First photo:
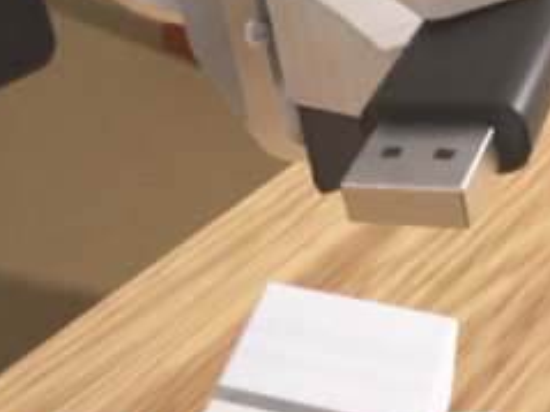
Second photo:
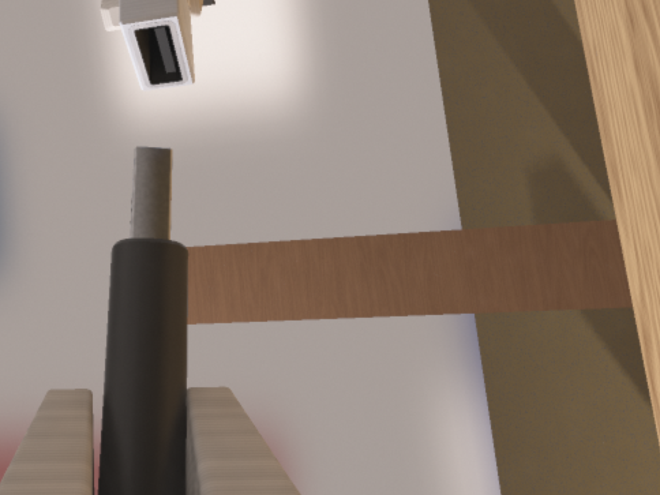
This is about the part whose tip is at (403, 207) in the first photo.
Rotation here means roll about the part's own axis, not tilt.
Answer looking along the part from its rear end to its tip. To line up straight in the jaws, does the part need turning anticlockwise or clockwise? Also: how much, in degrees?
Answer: Clockwise, 1 degree
